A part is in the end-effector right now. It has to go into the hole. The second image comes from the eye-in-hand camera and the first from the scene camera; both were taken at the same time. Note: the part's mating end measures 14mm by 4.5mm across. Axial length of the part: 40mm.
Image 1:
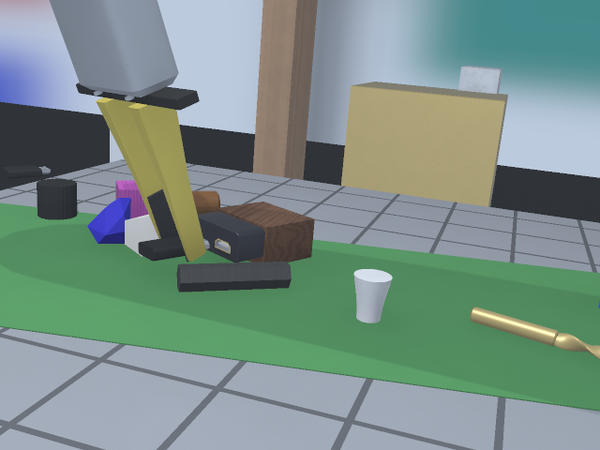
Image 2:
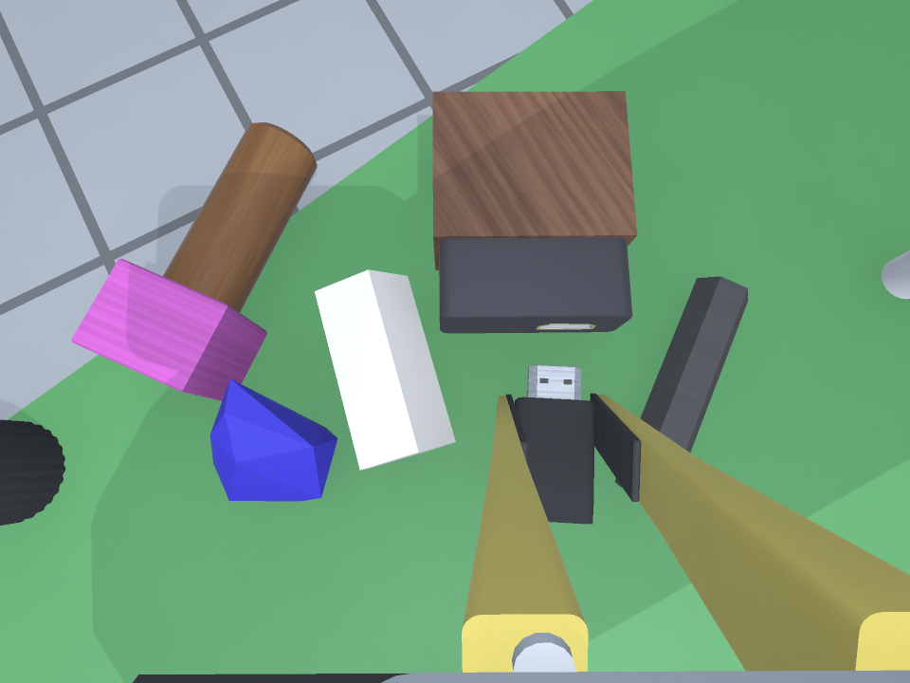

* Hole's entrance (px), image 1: (222, 245)
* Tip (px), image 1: (203, 242)
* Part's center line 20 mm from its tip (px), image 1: (175, 246)
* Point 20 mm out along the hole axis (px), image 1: (196, 250)
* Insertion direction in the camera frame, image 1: [0.72, -0.13, 0.68]
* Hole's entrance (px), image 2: (566, 326)
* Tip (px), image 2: (554, 366)
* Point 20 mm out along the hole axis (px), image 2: (570, 398)
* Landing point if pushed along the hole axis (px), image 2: (552, 324)
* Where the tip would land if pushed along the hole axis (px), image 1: (218, 239)
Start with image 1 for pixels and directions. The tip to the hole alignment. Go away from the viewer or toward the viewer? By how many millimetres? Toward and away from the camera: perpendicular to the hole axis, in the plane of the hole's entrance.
3.0 mm toward
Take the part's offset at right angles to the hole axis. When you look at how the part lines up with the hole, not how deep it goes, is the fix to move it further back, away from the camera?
No
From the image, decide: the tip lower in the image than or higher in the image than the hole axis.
Higher
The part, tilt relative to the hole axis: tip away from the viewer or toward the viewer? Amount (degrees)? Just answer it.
3.8° toward
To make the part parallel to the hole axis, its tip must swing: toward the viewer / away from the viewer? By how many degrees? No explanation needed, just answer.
3.8° away
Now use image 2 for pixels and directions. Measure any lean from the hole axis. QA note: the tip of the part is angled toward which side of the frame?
Right
